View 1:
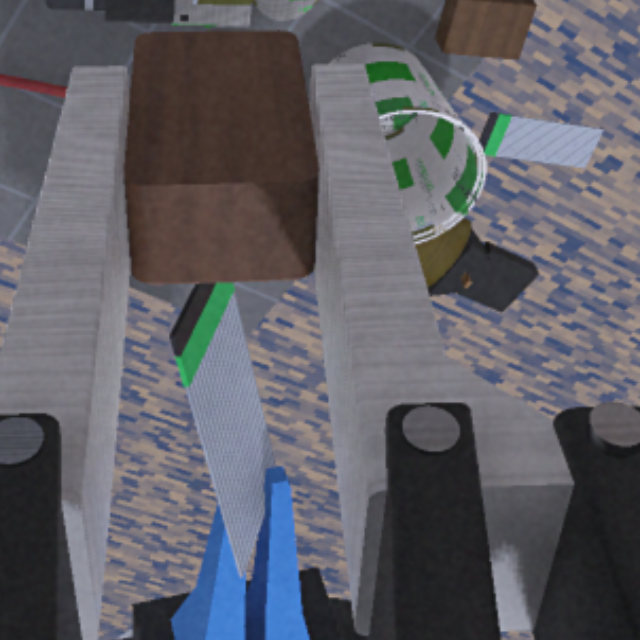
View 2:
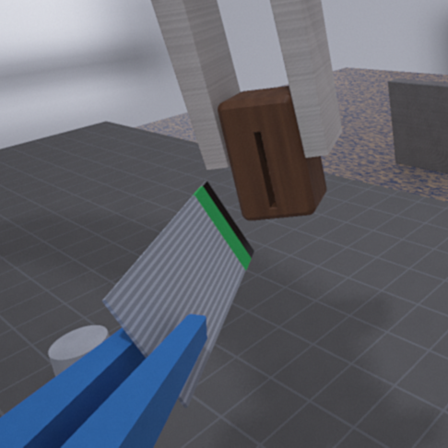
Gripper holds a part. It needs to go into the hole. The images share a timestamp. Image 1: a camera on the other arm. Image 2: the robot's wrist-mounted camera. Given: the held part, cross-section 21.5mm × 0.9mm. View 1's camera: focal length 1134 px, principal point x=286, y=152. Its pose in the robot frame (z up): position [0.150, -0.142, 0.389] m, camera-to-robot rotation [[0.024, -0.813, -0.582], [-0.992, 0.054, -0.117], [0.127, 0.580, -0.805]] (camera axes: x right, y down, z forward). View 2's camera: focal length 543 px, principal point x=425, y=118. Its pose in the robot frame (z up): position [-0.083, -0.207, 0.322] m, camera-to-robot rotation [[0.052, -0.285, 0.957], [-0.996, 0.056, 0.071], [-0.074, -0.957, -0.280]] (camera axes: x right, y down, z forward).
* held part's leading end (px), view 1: x=197, y=285
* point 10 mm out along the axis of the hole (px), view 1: x=216, y=249
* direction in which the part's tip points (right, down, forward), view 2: [-0.12, -0.21, 0.97]
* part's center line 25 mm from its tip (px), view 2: x=201, y=264
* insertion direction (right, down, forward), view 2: [0.05, -0.26, 0.96]
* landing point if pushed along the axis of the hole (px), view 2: x=258, y=186
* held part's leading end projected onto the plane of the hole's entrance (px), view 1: x=193, y=173
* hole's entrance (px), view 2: x=265, y=171
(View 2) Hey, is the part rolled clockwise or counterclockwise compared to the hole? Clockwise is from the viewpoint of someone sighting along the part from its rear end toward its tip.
counterclockwise
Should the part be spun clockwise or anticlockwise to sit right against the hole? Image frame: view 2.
clockwise
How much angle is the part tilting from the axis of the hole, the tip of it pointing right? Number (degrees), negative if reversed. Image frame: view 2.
-10
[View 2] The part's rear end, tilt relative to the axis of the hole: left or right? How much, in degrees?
10° right
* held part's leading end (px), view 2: x=229, y=217
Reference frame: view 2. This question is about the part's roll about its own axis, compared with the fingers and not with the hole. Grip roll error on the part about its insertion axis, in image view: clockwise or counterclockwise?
counterclockwise
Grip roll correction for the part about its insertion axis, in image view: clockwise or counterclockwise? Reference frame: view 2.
clockwise
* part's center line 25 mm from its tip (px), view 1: x=228, y=405
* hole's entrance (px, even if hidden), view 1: x=215, y=191
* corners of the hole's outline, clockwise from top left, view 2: x=253, y=133, x=260, y=132, x=276, y=207, x=269, y=208
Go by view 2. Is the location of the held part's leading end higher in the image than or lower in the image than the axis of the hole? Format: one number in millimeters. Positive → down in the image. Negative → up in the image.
5
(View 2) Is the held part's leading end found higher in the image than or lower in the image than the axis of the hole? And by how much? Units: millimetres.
5 mm lower
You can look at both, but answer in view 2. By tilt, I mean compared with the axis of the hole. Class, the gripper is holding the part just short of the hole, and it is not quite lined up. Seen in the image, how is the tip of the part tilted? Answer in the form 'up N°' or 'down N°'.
down 3°
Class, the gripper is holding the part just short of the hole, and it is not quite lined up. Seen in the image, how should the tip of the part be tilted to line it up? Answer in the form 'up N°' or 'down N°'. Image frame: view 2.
up 3°
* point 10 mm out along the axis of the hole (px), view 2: x=252, y=184
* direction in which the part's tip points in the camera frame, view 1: [-0.16, -0.83, -0.54]
